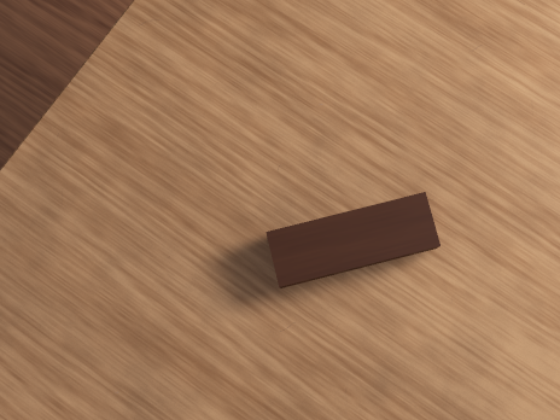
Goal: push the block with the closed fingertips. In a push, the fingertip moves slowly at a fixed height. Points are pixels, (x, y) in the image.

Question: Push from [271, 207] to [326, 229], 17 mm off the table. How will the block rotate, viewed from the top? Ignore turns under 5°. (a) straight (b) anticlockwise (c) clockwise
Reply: b
